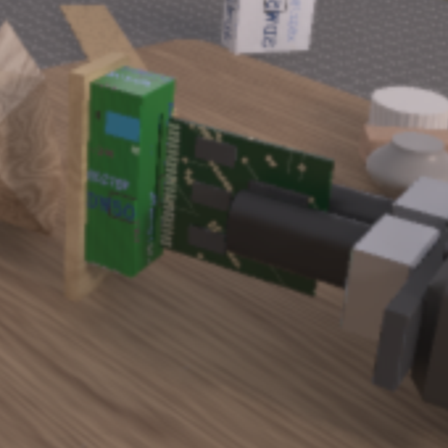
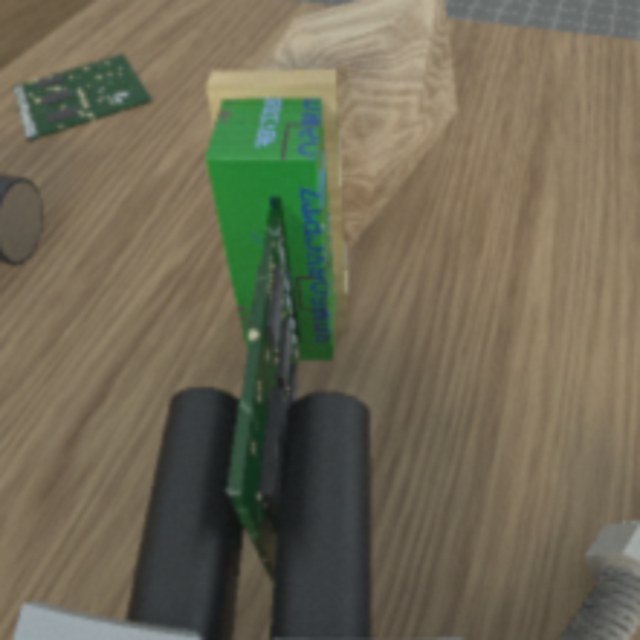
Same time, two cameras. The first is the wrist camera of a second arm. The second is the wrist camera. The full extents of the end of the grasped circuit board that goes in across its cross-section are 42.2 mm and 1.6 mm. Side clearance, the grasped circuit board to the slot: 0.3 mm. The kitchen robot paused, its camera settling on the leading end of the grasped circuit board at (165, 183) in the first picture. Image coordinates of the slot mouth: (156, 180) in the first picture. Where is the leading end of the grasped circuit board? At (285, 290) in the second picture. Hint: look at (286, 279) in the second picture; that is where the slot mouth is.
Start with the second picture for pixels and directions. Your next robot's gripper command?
It's lined up and straight, so slide it straight in.
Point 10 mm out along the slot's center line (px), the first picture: (186, 189)
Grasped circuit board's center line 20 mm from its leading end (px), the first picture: (225, 201)
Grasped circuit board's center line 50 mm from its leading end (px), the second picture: (259, 542)
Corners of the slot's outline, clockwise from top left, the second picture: (268, 196), (281, 197), (300, 343), (290, 343)
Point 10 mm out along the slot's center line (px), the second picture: (281, 319)
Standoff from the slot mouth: 2.8 mm
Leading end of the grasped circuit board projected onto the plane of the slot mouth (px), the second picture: (286, 279)
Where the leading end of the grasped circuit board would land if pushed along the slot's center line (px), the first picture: (156, 180)
